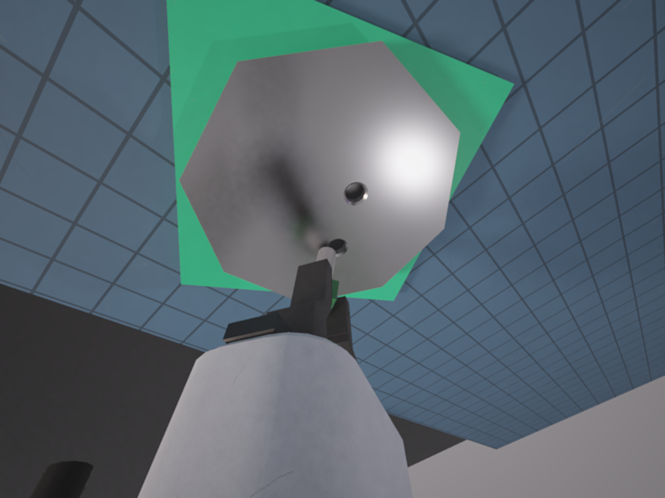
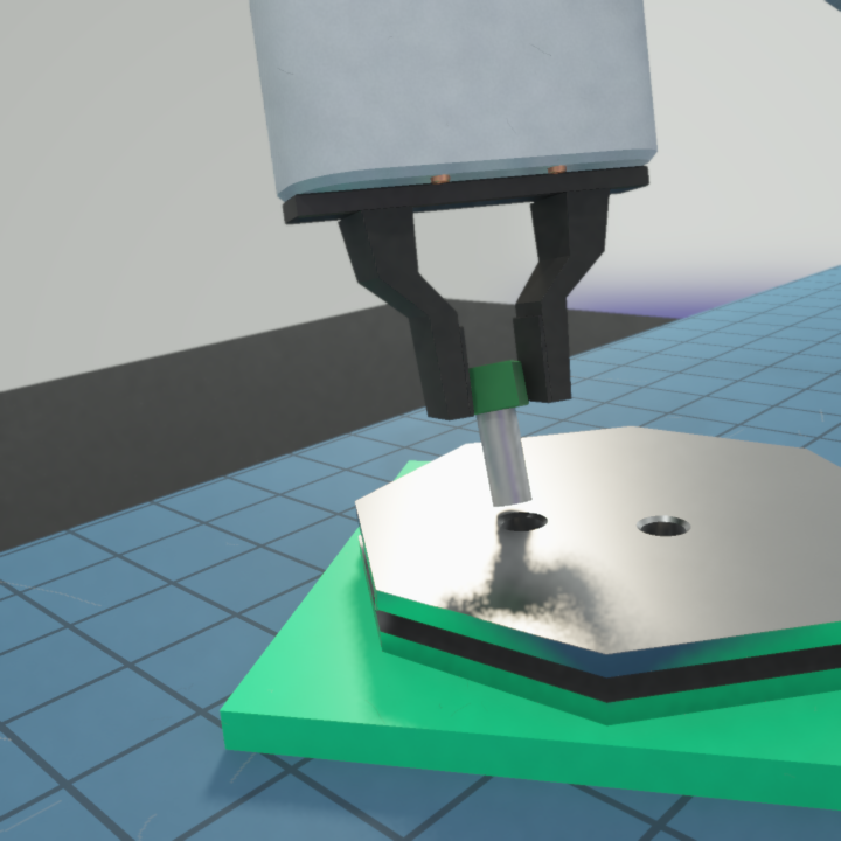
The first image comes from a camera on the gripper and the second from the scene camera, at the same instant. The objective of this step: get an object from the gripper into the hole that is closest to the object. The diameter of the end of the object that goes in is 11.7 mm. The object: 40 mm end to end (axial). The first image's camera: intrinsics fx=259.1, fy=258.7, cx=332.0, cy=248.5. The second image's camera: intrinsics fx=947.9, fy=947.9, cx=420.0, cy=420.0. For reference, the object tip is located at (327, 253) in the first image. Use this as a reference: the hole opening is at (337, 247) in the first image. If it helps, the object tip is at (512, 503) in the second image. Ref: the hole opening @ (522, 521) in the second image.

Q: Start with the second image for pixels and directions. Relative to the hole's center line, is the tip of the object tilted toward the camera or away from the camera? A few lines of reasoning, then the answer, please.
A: If it were straight, the object would be seen about 68° from end-on
It's seen about 85° from end-on
Its rear end leans 85 - 68 = 17° away from the camera, so its tip points toward the camera
So: toward
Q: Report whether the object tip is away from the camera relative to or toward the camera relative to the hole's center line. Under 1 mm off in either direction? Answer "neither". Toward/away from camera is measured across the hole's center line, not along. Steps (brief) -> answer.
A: The second image: tip at (512, 503), hole at (522, 521)
The first image: tip at (327, 253), hole at (337, 247)
Let g be the gap along the axis, d the offset away from the second image's camera, and s the offset to the right in the second image
s ≈ -2.6 mm
In the second image it looks 5.3 mm out along the axis: 0.92 g + 0.39 d = 5.3
In the first image it looks -7.4 mm across the axis (right is positive): -0.93 d + 0.37 s = -7.4
Solving: g = 2.8 mm, d = 6.9 mm
So: away
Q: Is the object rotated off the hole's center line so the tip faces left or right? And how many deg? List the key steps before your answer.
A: Tip at (512, 503)
30 mm back along its center line: (493, 401)
If it were straight, that would be at (508, 403)
The difference has a component of 15.0 px left
At about 3.51 px/mm, that's 15.0 / 3.51 = 4.3 mm
Its rear end leans asin(4.3 / 30) = 8° that way, so its tip points right
So: right, 8 degrees
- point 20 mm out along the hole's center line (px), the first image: (343, 266)
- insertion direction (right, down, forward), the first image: [-0.17, -0.57, 0.80]
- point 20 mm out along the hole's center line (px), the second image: (520, 454)
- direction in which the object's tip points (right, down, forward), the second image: [0.18, 0.98, -0.01]
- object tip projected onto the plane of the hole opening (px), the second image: (513, 512)
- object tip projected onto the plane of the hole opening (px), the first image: (326, 251)
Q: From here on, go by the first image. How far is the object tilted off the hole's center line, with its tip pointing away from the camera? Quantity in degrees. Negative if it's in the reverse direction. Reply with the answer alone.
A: -2
